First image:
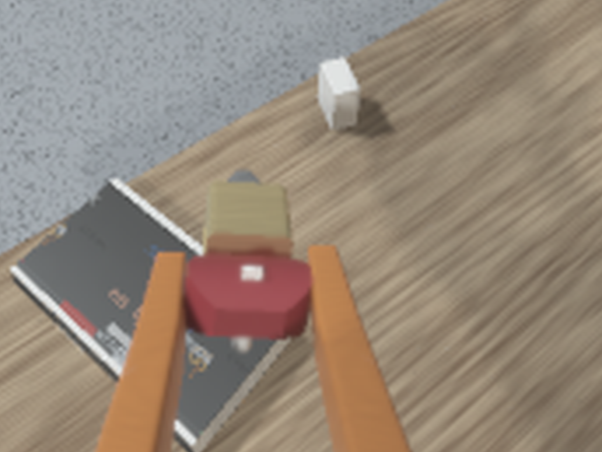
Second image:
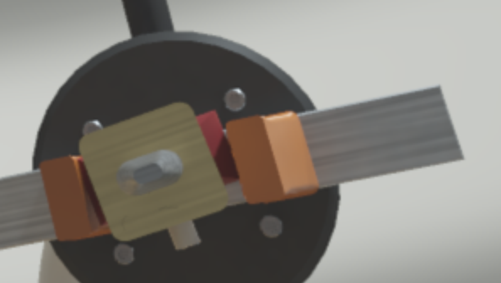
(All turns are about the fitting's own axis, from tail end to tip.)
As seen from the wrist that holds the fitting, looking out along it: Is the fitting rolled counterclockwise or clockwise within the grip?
clockwise
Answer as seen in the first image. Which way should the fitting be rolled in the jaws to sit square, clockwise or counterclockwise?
counterclockwise
